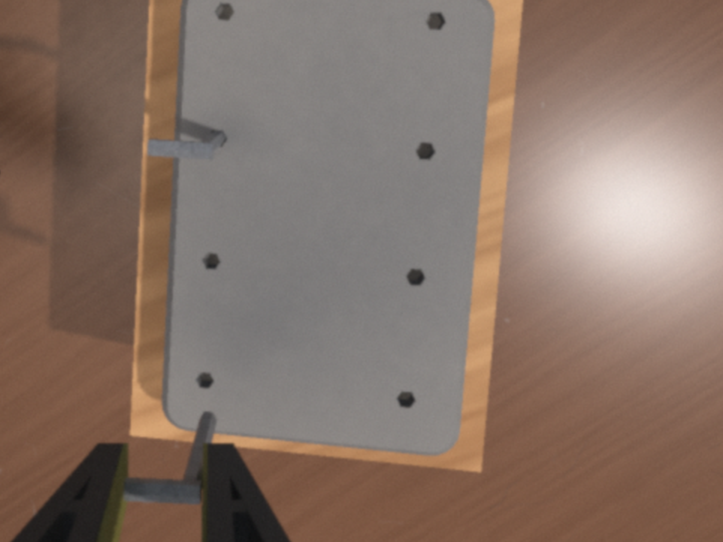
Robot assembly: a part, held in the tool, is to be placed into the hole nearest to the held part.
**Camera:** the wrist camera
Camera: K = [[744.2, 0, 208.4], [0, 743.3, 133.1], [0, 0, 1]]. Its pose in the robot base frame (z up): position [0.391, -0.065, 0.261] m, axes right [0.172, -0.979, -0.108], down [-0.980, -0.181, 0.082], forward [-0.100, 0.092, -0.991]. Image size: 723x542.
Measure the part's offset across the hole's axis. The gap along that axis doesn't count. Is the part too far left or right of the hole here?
right
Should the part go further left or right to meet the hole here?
left
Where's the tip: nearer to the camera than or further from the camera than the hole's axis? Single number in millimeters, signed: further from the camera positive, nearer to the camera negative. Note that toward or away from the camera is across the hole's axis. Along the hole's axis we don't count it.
-1.7
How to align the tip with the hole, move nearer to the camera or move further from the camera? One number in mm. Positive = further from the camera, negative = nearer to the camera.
1.7
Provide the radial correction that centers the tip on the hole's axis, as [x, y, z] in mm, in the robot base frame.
[-1.5, 2.9, 0.0]
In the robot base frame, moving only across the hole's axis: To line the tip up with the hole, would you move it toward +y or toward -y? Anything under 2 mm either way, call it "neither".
+y
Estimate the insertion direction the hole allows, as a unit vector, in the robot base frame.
[0.00, 0.00, -1.00]
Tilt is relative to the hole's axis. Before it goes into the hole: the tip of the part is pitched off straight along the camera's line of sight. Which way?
Away from the lens
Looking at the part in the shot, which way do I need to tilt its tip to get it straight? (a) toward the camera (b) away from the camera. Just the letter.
a
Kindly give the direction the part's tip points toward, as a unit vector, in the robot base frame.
[-0.07, 0.00, -1.00]
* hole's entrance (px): [204, 380]
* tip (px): [208, 418]
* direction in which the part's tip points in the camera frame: [0.10, -0.01, 1.00]
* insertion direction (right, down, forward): [0.11, -0.08, 0.99]
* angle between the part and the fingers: 6 deg
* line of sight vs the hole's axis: 24 deg
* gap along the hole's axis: 20.8 mm
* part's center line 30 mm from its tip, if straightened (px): [188, 504]
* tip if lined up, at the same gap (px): [192, 422]
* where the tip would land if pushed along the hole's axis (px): [218, 376]
